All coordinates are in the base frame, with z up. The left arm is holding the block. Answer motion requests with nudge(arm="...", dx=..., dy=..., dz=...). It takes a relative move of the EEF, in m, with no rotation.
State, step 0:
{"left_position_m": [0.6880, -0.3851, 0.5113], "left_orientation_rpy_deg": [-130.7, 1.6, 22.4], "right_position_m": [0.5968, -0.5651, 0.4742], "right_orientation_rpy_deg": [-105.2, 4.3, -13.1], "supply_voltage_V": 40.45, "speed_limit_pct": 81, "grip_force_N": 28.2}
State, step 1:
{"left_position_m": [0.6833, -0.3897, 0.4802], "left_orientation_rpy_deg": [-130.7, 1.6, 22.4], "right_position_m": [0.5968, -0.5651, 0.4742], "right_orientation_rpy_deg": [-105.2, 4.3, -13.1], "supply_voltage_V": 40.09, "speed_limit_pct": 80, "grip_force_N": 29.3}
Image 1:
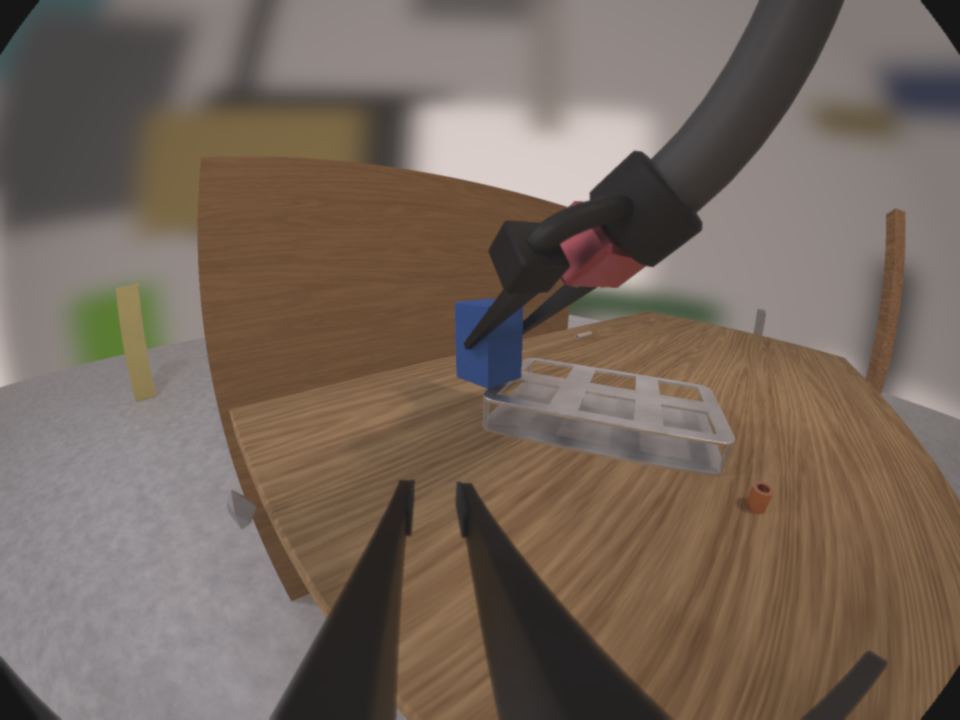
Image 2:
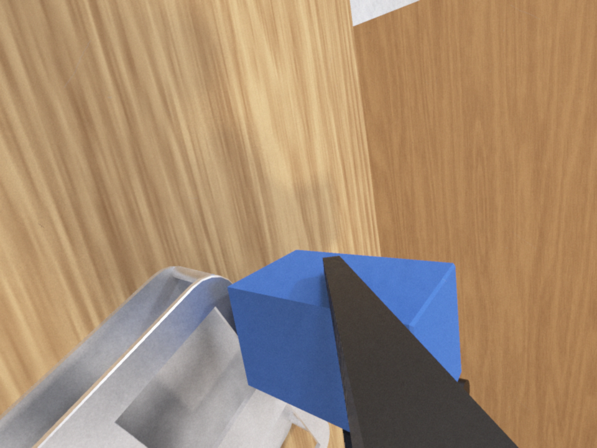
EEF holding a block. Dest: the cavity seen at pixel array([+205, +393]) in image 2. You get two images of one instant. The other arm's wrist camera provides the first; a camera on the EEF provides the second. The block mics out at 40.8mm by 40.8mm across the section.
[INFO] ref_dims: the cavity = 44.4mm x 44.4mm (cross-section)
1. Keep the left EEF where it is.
nudge(arm="left", dx=0.0000, dy=0.0000, dz=0.0000)

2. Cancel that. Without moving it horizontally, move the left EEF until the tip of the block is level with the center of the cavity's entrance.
nudge(arm="left", dx=0.0000, dy=0.0000, dz=-0.0051)
